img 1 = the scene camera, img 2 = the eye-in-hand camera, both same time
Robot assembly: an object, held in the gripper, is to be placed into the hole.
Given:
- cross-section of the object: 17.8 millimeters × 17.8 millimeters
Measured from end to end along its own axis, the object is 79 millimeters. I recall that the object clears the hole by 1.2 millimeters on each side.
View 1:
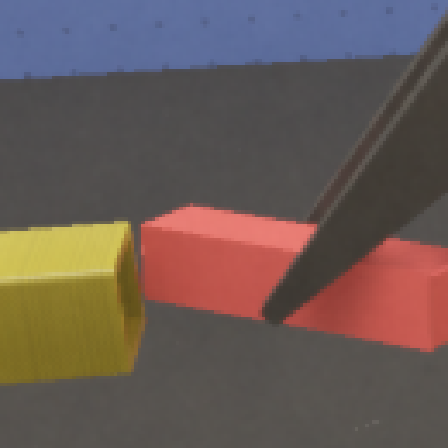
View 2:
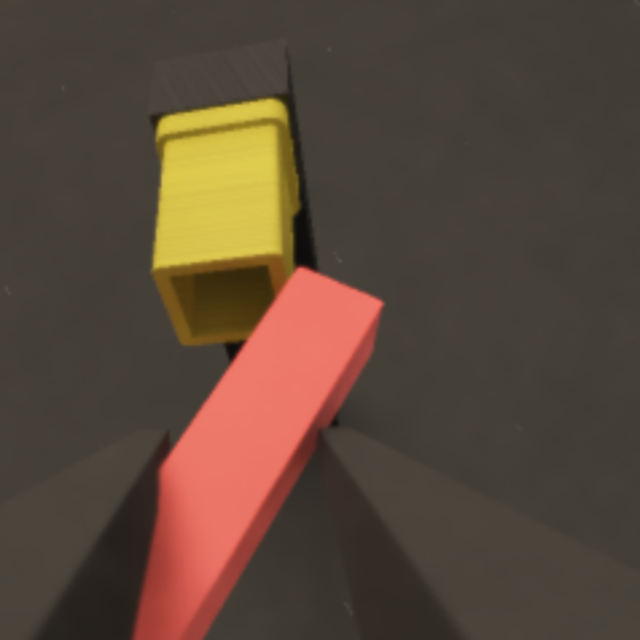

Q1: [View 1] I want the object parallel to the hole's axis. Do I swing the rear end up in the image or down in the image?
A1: up
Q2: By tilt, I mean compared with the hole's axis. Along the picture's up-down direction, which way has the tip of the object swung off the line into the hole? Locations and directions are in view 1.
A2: Upward
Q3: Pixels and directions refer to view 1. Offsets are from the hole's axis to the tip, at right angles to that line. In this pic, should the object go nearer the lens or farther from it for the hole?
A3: Nearer
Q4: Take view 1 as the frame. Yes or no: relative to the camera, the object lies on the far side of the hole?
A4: Yes
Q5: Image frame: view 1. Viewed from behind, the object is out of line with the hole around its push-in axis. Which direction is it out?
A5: Clockwise
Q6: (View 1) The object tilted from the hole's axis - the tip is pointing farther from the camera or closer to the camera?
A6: farther
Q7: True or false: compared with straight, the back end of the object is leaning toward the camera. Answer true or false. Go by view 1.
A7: true
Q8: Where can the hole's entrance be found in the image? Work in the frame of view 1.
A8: [130, 296]
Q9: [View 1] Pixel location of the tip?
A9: [164, 251]
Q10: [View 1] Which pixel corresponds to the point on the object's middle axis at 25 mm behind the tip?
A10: [253, 266]
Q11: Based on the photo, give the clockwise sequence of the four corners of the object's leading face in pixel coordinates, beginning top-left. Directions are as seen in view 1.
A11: [140, 226], [185, 209], [188, 274], [143, 293]
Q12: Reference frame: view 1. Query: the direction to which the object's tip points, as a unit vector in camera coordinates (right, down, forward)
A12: [-0.92, -0.13, 0.37]
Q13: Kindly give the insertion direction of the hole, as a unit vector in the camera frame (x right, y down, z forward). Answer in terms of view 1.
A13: [-0.99, 0.08, -0.11]
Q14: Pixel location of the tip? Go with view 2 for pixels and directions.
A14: [338, 308]
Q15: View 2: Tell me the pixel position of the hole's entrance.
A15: [227, 303]
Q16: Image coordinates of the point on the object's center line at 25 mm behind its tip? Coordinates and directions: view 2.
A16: [278, 403]
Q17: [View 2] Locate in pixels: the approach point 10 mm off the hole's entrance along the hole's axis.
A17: [226, 340]
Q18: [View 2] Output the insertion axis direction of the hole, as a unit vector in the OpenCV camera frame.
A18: [0.02, -0.83, 0.56]
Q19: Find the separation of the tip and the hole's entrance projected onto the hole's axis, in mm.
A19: 4.8
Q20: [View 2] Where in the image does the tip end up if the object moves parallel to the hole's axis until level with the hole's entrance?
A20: [336, 290]
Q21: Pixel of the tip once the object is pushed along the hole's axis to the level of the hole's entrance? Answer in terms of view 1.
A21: [143, 252]
